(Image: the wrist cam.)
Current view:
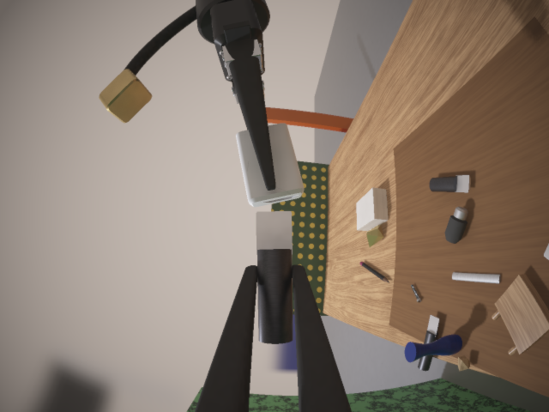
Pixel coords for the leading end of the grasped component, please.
(273, 211)
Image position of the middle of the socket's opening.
(281, 199)
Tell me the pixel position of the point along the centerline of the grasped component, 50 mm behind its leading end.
(275, 296)
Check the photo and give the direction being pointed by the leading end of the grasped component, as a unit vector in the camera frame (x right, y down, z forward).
[-0.02, -0.98, 0.18]
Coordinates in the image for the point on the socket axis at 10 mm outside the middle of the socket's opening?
(284, 214)
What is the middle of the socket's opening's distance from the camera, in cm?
16.3 cm
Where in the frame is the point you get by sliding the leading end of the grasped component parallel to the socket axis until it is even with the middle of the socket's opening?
(270, 196)
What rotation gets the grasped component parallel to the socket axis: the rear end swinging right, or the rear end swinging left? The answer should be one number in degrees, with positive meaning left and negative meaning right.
-11
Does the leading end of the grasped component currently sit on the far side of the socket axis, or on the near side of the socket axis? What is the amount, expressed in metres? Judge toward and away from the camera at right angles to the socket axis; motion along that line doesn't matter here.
Can't tell exactly from this view: somewhere between 0.0210 m to the near side and 0.0090 m to the near side. I'd look again from closer, or from another side.
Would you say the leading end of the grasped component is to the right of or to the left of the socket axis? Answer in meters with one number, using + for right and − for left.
-0.0061
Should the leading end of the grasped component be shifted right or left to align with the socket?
Right
